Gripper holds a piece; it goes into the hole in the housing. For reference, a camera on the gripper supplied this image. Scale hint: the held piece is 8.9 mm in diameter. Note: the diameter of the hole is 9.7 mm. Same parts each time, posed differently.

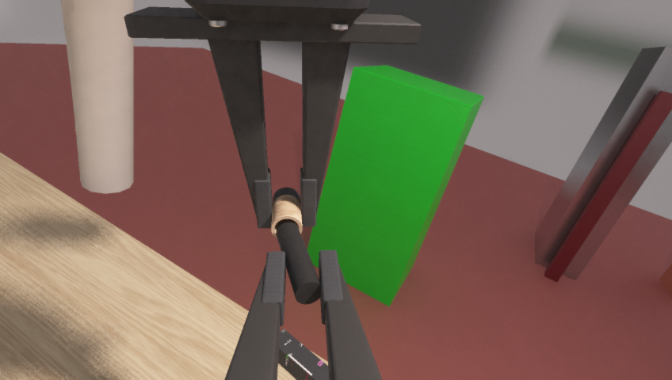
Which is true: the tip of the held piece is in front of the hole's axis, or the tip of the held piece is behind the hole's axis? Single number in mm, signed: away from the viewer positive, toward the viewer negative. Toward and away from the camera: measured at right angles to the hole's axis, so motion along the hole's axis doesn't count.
-0.2
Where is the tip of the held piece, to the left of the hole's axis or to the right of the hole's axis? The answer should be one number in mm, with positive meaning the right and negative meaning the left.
0.2
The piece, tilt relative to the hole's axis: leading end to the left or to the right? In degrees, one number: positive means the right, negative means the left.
-11
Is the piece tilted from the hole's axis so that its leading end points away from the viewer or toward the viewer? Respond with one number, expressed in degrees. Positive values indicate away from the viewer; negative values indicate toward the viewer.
1
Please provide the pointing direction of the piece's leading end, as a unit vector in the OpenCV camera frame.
[-0.31, -0.46, 0.83]

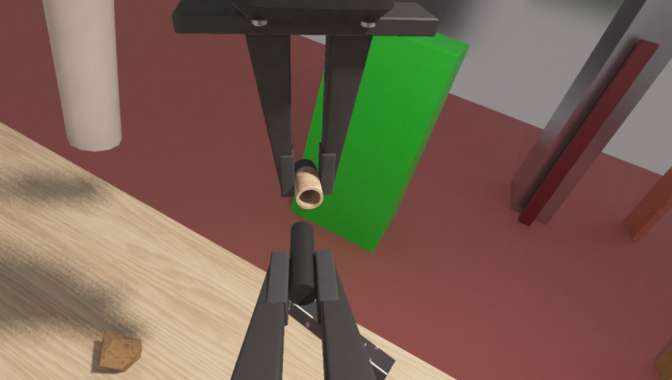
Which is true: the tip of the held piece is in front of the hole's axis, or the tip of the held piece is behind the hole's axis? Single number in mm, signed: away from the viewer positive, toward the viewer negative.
-2.8
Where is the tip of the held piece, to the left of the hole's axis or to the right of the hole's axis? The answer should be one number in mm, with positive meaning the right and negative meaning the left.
-5.4
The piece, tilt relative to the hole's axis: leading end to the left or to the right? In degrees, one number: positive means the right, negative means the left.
4
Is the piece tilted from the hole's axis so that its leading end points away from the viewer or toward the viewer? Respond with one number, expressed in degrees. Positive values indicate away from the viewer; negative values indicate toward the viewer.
8
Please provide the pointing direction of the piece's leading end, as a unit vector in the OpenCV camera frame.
[-0.09, -0.48, 0.87]

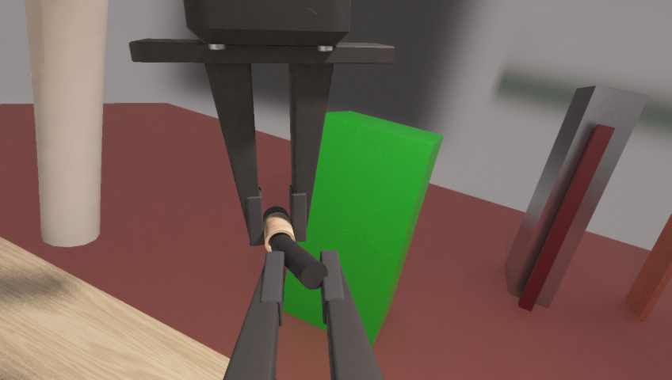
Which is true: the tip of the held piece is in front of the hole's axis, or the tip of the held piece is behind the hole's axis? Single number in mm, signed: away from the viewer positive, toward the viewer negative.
-1.6
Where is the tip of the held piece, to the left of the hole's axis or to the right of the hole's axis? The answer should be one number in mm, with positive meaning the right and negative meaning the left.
0.4
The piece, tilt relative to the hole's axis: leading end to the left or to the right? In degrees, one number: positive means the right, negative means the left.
-14
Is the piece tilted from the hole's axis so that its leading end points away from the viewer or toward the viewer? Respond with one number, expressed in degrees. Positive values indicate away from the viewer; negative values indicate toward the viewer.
11
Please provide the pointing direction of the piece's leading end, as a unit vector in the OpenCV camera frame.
[-0.43, -0.14, 0.89]

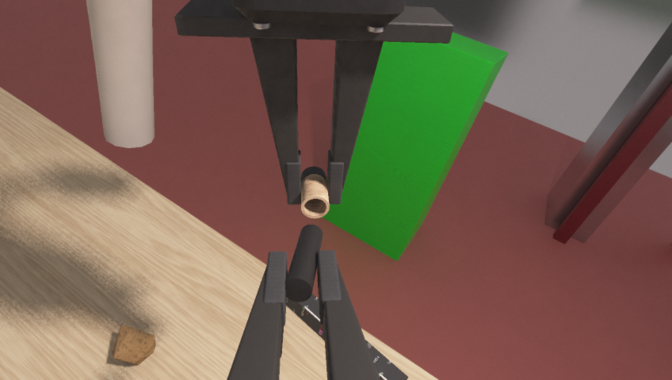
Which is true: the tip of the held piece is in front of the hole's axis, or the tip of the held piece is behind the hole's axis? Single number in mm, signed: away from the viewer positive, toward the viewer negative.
-0.2
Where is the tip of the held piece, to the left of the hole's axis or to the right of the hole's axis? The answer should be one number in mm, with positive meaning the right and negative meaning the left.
-2.0
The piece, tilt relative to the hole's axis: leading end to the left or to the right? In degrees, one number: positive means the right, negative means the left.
8
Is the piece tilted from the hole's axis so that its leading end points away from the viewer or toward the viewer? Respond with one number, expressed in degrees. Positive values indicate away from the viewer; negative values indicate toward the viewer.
13
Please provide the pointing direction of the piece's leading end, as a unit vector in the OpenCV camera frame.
[0.06, -0.39, 0.92]

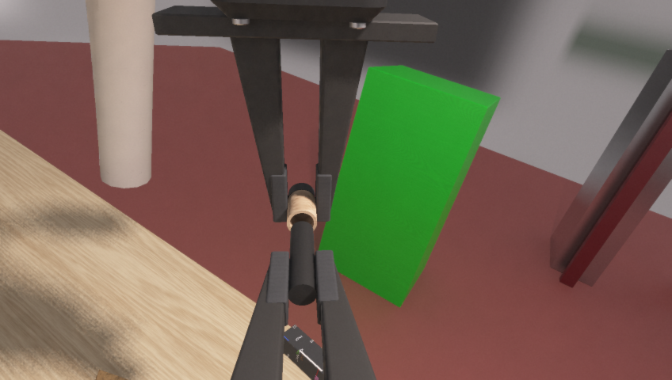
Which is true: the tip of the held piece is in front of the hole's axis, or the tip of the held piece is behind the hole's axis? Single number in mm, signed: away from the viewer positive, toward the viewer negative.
0.0
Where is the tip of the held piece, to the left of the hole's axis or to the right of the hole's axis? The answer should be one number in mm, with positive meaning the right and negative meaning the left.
0.0
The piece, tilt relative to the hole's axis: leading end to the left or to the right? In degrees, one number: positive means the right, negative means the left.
0
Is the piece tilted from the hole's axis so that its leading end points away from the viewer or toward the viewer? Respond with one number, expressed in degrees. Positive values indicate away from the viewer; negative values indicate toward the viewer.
0
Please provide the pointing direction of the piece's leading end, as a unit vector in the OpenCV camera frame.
[-0.09, -0.48, 0.87]

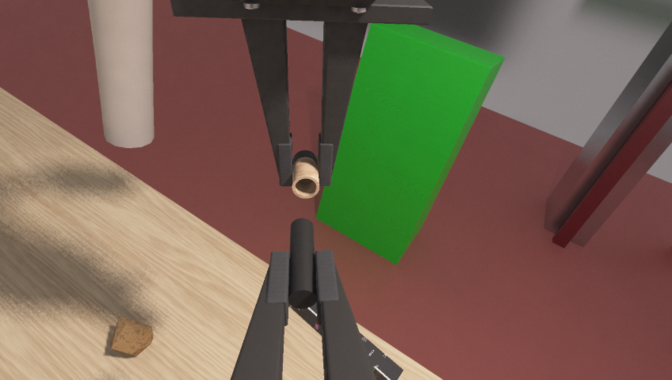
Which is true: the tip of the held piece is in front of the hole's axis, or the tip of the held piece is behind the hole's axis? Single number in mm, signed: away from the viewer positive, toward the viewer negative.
-0.2
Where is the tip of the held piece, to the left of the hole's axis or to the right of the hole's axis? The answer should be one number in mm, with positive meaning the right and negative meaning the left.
-1.9
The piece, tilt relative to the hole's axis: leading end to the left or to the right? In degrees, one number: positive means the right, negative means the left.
0
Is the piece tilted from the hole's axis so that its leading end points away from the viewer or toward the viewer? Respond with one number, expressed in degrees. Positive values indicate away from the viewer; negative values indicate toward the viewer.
0
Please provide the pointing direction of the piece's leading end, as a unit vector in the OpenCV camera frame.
[-0.08, -0.57, 0.81]

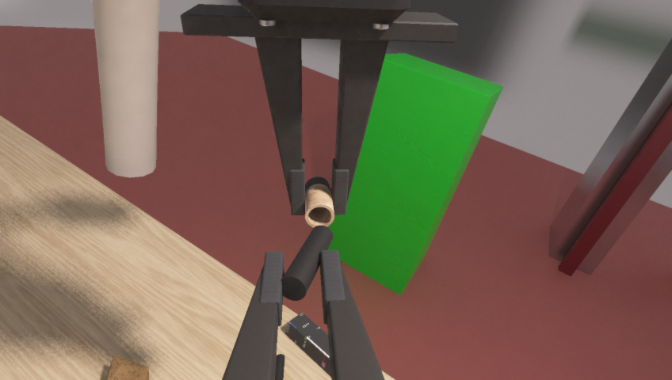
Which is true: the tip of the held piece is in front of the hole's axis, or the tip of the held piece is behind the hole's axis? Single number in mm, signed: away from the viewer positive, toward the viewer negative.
1.4
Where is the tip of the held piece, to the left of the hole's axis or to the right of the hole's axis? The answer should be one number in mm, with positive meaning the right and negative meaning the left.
0.3
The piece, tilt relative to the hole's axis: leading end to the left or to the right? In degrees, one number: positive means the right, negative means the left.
18
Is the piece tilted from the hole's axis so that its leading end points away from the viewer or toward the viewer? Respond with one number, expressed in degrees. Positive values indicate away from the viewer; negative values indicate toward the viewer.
9
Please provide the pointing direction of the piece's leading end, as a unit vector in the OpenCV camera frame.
[0.23, -0.37, 0.90]

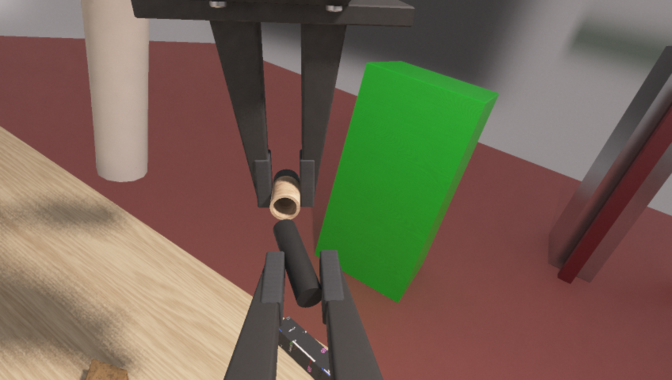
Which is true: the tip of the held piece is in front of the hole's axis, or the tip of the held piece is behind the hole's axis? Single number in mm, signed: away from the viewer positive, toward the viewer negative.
2.0
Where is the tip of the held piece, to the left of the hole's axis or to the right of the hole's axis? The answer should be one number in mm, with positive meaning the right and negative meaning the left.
0.2
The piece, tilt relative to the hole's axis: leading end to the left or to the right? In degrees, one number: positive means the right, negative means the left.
-16
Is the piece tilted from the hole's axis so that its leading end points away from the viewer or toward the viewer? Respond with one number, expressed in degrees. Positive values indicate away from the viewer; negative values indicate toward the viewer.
-5
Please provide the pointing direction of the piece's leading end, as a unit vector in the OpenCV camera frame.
[-0.34, -0.56, 0.76]
